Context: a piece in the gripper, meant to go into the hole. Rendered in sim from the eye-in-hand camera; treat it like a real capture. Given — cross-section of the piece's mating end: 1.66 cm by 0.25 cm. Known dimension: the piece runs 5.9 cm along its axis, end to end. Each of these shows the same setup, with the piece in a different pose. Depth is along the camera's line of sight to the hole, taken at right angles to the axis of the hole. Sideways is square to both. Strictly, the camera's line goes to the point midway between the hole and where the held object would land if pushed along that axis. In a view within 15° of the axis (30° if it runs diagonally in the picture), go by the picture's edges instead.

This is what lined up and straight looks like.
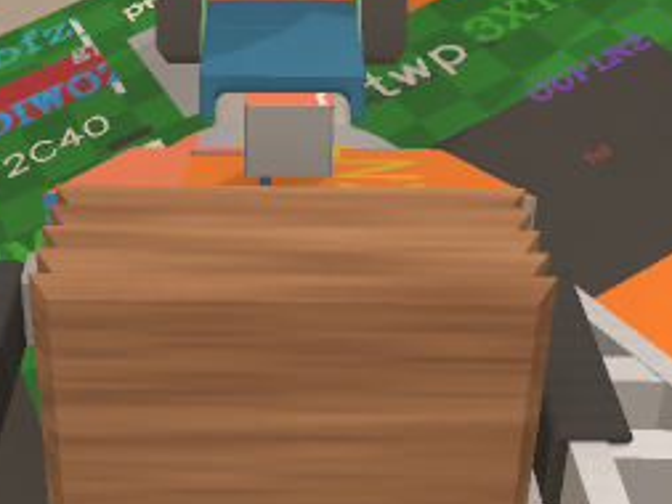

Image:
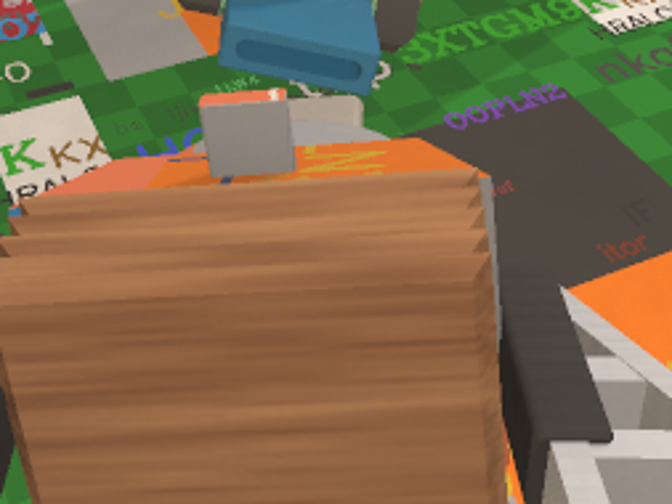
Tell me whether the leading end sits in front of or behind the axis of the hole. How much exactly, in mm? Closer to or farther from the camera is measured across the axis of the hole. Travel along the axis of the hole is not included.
Behind, 2 mm
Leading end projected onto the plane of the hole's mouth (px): [296, 72]

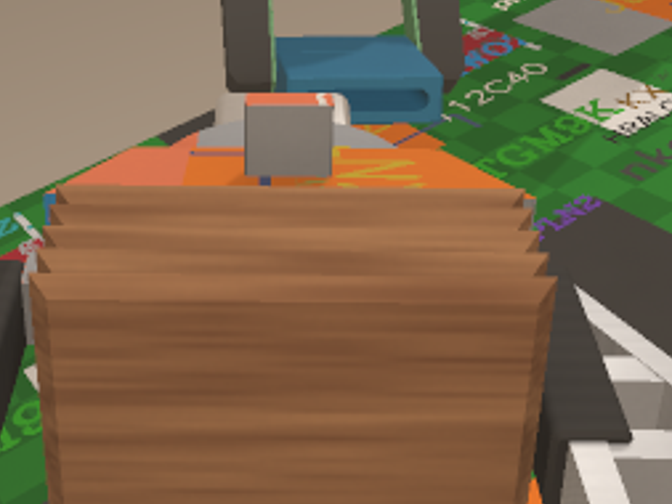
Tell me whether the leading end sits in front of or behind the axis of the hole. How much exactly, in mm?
In front, 7 mm
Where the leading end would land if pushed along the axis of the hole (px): [276, 85]

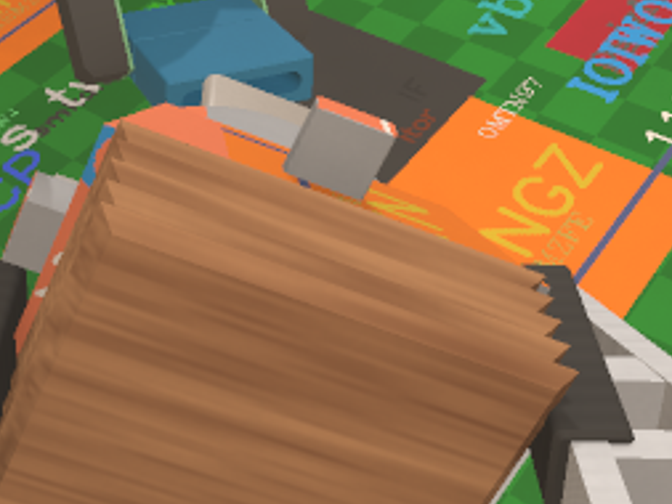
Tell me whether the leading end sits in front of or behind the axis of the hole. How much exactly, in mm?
In front, 2 mm
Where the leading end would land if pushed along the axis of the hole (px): [241, 75]

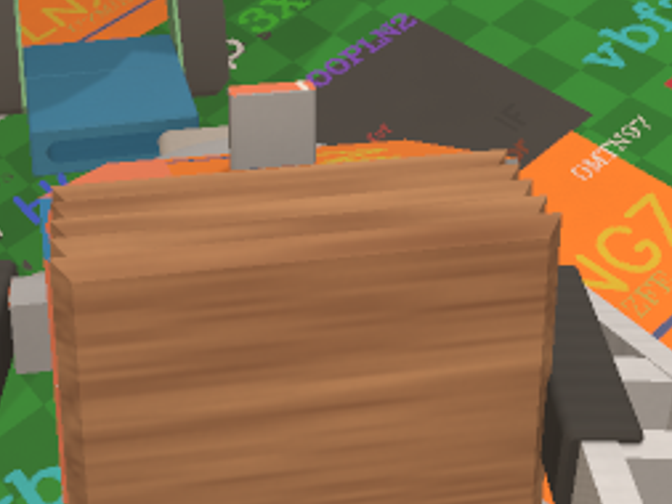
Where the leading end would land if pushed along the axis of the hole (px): [222, 132]

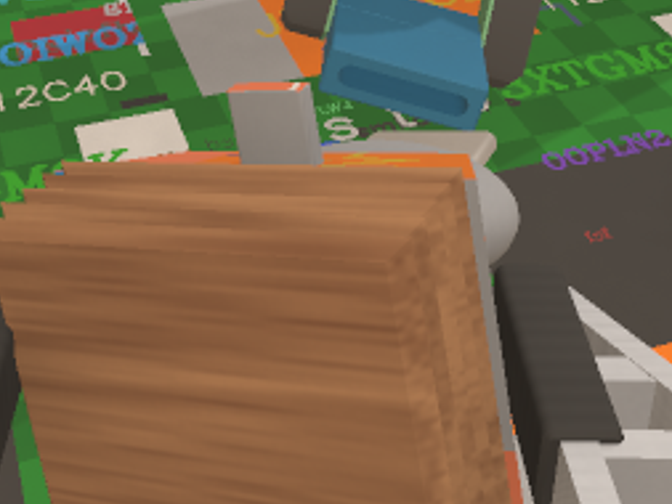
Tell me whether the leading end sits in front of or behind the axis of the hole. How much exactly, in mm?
Behind, 3 mm
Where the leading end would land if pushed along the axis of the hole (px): [431, 112]

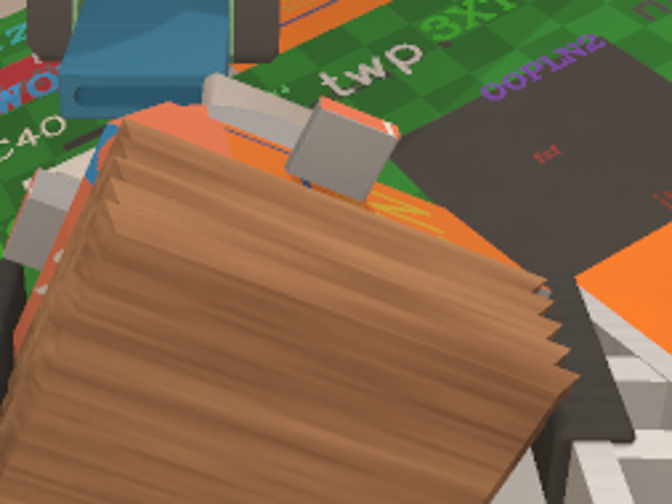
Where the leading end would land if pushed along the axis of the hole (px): [265, 100]

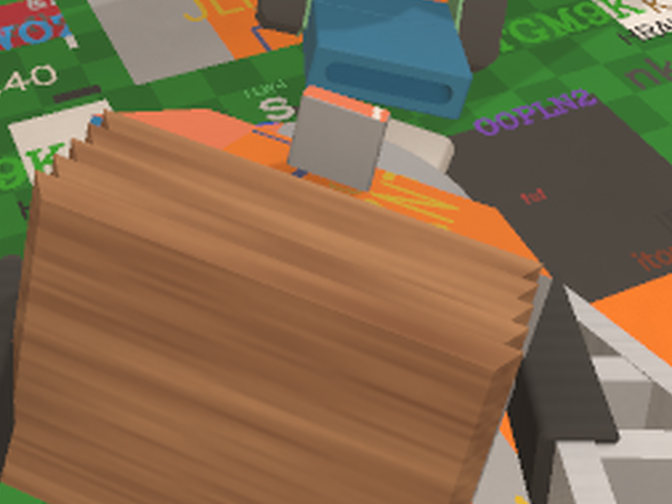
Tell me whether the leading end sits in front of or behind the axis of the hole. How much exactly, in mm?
Behind, 2 mm
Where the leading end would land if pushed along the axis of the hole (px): [385, 96]
